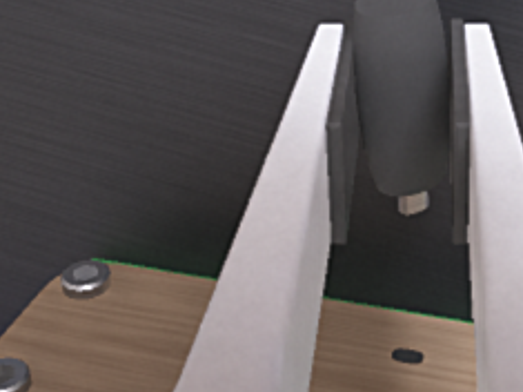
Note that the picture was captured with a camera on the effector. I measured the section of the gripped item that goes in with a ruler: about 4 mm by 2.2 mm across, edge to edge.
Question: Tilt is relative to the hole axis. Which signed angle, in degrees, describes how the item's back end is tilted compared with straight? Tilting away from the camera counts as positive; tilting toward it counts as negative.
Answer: -9.9°
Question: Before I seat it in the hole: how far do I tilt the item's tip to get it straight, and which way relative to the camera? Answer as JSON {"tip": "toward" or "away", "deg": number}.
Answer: {"tip": "toward", "deg": 9.9}
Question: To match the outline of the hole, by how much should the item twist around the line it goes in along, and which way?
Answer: Clockwise, 35.5°.
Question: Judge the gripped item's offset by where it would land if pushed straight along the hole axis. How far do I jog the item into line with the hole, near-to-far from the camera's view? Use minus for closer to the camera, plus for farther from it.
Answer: -4.7 mm
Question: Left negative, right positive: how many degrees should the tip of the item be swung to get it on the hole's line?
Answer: -5.3°
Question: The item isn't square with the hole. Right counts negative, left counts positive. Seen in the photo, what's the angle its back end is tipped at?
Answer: 5.3°
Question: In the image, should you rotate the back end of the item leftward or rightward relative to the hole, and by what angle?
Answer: Rightward, 5.3°
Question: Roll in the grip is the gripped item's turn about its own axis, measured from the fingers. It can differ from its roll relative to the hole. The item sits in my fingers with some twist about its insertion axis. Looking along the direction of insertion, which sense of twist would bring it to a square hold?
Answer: Clockwise
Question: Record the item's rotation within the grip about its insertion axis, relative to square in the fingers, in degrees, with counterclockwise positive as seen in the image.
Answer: +23.4°
